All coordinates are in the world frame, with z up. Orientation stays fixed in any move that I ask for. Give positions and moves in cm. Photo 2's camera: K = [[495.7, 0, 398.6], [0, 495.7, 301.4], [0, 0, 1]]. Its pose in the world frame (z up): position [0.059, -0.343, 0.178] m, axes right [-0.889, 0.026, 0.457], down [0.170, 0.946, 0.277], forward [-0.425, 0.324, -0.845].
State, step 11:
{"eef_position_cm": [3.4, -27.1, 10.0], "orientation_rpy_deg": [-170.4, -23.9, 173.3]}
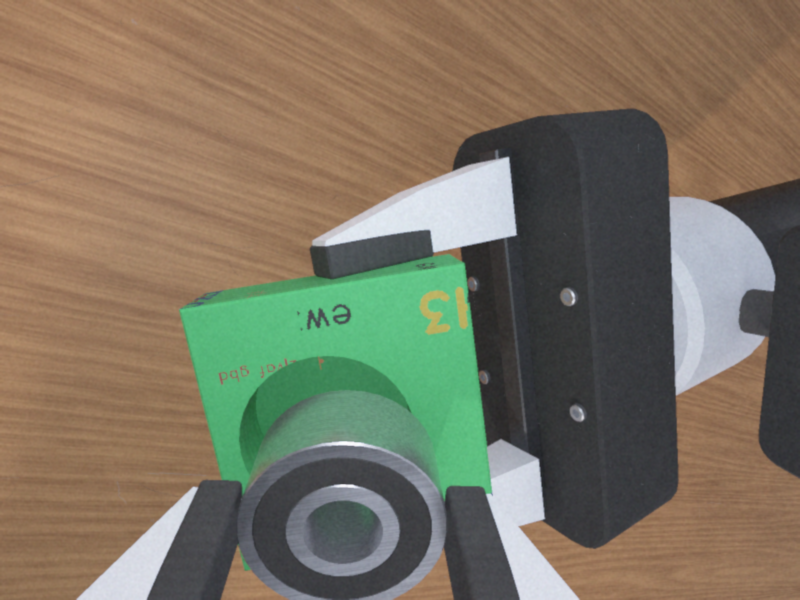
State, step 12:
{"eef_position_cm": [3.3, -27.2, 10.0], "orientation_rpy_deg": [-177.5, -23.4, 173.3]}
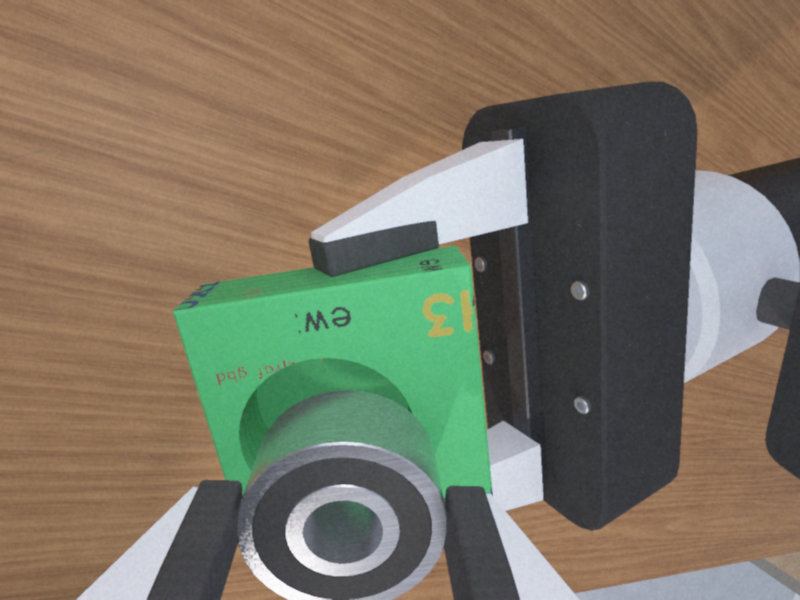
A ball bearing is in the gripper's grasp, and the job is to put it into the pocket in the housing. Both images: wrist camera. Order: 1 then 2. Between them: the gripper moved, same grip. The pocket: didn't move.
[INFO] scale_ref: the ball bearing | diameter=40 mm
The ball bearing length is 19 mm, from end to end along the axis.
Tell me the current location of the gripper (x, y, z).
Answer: [3.3, -27.2, 10.0]

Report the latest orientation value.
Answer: [-177.5, -23.4, 173.3]

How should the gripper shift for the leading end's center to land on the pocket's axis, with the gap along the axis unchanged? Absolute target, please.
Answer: [3.7, -27.7, 9.8]

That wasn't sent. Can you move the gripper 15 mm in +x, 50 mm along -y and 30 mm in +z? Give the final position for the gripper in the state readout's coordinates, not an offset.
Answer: [4.8, -32.2, 13.0]
